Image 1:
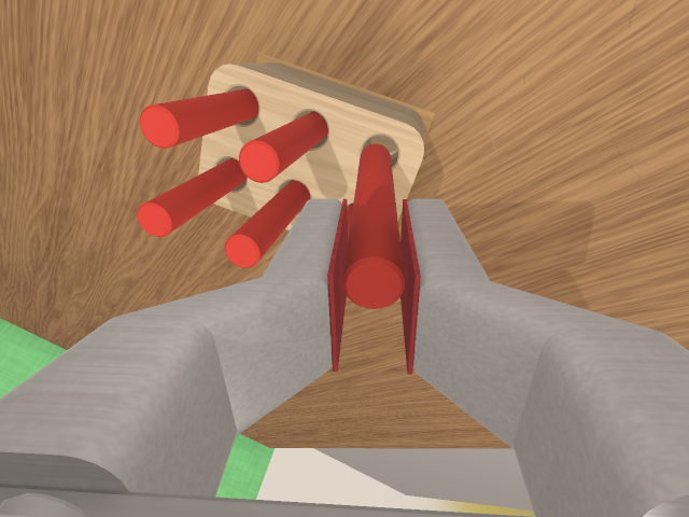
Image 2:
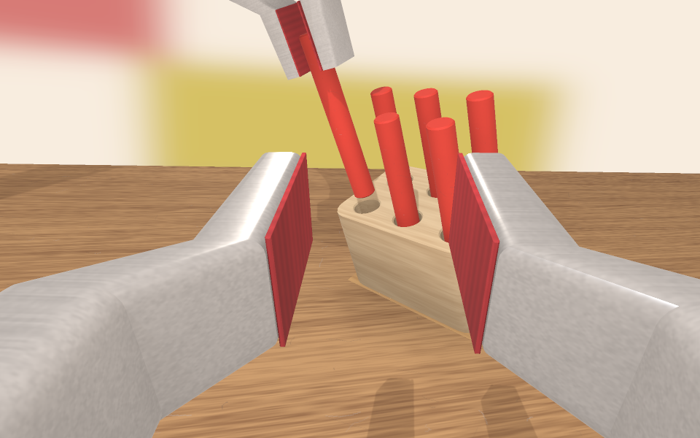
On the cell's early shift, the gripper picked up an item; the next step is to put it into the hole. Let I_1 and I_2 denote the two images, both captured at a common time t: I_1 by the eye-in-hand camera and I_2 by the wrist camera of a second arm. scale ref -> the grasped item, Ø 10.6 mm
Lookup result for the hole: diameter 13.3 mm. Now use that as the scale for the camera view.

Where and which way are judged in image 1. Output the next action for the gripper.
Swing the item's rear end 6° left and 3° toward the top of the picture, pivoting on its tip. Then push it straight in.
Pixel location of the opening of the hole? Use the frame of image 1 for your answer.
(379, 154)
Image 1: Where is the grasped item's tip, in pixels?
(375, 158)
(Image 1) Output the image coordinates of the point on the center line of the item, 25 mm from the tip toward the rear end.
(374, 182)
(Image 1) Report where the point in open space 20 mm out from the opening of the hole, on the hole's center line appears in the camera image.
(373, 168)
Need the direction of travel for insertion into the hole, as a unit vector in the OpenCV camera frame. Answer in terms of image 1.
[0.18, -0.45, 0.87]
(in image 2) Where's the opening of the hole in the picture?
(366, 205)
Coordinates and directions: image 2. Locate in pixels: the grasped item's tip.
(365, 193)
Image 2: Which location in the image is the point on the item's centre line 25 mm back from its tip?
(349, 147)
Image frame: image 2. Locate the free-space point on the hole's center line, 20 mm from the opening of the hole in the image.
(357, 171)
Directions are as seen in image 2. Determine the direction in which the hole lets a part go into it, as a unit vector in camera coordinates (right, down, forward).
[0.25, 0.82, 0.52]
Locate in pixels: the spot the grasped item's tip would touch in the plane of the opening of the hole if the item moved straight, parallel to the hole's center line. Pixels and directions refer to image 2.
(368, 205)
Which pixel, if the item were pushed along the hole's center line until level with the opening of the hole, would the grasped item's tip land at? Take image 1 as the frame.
(377, 154)
